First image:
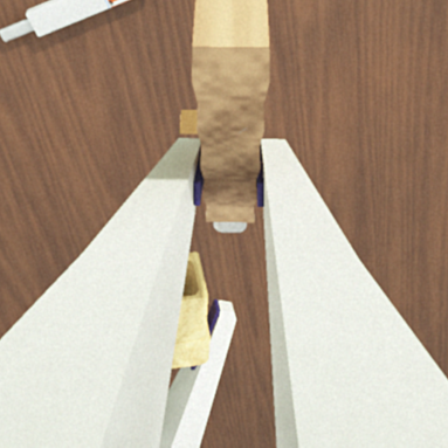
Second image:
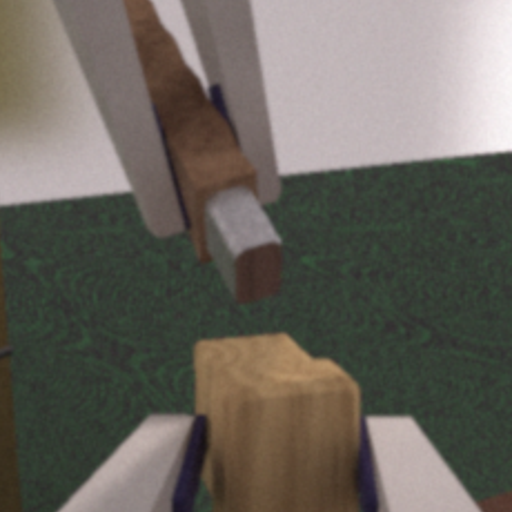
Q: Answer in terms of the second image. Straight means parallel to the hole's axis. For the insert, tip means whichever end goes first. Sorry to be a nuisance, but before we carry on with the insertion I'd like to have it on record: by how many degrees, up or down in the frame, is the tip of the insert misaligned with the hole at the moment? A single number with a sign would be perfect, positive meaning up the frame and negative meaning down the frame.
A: -32°

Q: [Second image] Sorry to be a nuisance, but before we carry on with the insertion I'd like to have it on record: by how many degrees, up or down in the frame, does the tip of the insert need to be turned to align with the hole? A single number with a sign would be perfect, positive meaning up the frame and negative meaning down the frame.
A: +32°

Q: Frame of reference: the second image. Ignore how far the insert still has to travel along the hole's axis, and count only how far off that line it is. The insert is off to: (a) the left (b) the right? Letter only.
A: b

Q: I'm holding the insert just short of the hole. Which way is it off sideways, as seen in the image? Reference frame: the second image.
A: Right.

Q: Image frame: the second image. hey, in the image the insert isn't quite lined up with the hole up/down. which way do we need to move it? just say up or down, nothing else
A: down

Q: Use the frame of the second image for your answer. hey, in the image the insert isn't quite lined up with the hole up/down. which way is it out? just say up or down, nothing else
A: up

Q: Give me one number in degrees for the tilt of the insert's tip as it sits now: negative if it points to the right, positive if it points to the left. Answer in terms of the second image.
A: -10°

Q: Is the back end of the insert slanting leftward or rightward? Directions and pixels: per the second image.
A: It slants leftward.

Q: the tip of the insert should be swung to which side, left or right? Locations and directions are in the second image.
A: left
